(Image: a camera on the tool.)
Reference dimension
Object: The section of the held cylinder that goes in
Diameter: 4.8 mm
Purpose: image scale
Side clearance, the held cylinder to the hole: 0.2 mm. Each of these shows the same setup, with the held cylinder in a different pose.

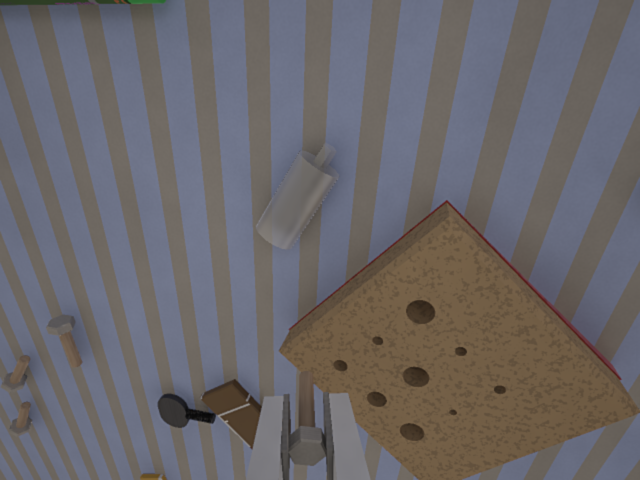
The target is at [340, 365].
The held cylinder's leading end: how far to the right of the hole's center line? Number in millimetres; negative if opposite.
-10
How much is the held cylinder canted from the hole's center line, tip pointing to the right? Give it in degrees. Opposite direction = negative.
-17.2
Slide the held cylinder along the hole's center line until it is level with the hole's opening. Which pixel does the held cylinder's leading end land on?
[314, 353]

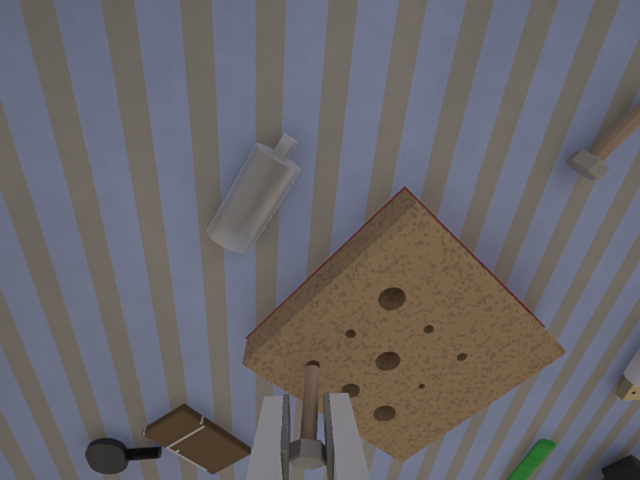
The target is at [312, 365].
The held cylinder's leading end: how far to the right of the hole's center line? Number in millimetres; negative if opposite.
0
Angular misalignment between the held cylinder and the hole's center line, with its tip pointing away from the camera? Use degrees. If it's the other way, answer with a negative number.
-15.6
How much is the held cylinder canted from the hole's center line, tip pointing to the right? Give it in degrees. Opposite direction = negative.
+5.2
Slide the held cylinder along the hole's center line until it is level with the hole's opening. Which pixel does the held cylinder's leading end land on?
[312, 357]

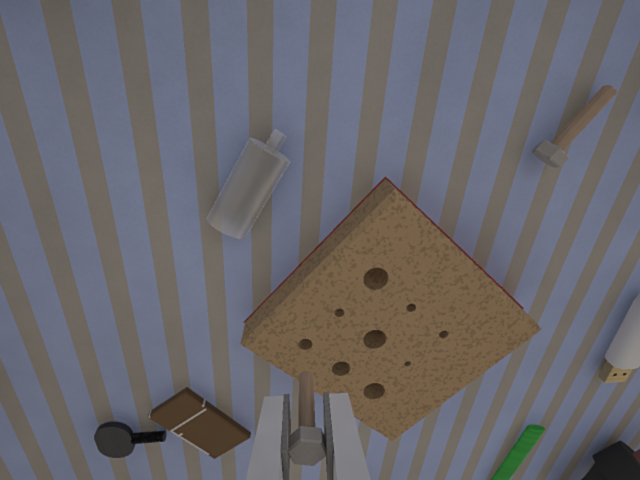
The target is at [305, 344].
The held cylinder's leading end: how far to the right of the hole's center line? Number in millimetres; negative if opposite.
0
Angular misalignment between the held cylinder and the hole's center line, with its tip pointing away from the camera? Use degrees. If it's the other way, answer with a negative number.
0.0
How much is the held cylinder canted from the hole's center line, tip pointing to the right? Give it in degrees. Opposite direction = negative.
0.0
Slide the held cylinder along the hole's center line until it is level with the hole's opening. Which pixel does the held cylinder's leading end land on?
[305, 344]

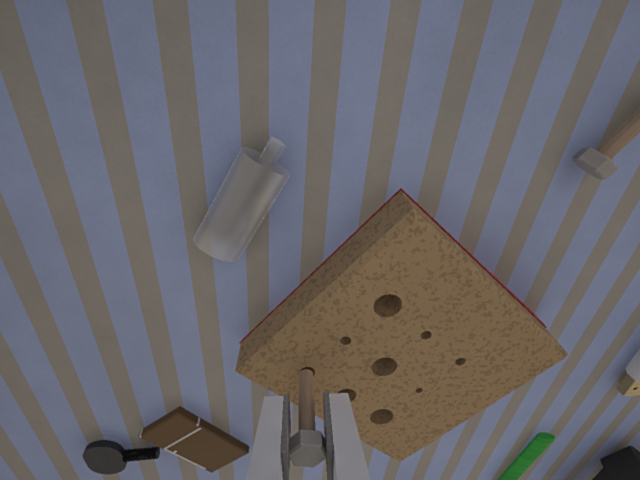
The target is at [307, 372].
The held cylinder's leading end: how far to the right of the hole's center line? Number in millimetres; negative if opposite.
-1
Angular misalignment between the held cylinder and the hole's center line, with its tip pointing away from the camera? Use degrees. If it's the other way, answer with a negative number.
+0.2
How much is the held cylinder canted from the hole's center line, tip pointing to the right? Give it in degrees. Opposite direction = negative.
-0.1
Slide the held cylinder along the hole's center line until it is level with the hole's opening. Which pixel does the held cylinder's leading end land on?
[305, 370]

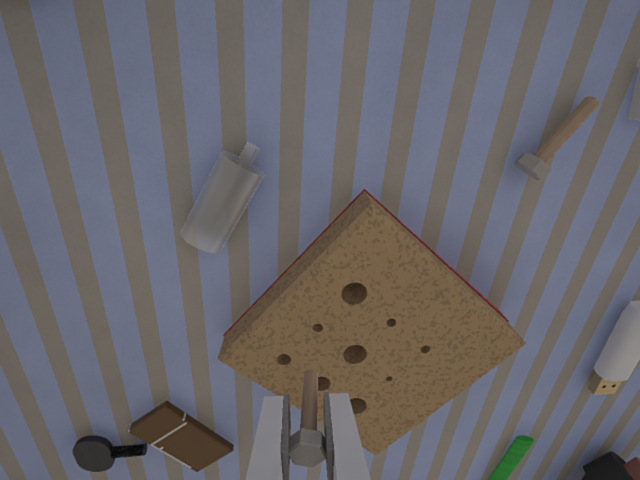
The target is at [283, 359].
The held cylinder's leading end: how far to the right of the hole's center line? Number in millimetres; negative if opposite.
+10
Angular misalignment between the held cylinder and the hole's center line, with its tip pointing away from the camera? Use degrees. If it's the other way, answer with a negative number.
-3.7
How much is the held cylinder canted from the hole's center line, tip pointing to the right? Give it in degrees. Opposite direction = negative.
+3.7
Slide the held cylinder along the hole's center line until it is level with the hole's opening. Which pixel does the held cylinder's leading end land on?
[310, 350]
